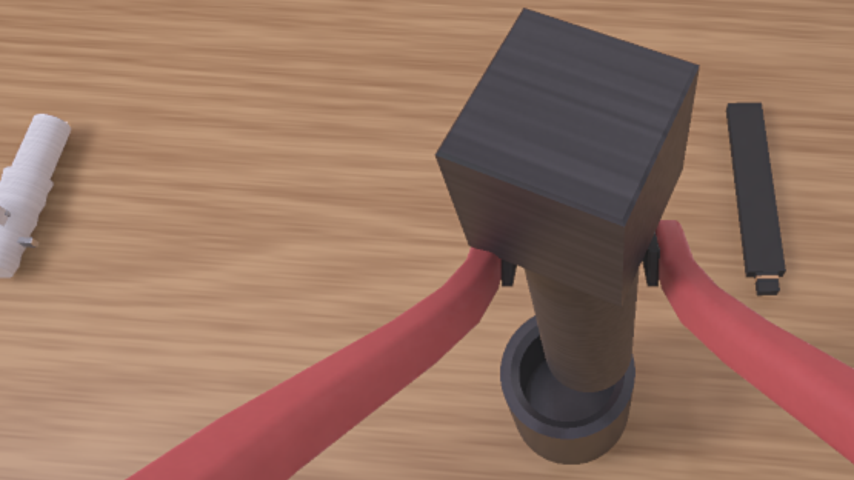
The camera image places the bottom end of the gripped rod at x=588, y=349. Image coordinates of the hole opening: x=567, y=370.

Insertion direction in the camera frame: [0.01, 0.43, 0.90]
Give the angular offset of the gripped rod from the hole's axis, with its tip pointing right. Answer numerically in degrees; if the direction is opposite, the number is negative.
1
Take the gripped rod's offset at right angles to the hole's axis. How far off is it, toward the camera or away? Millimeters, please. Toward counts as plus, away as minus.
+1.4 mm
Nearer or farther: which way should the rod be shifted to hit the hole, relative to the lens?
Farther
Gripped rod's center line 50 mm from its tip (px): x=581, y=261
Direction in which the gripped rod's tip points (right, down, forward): [0.03, 0.44, 0.90]
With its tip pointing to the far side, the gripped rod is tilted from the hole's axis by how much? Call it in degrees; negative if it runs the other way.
0
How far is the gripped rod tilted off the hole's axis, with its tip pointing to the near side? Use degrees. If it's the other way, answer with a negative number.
0
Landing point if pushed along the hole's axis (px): x=589, y=374
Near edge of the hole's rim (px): x=570, y=419
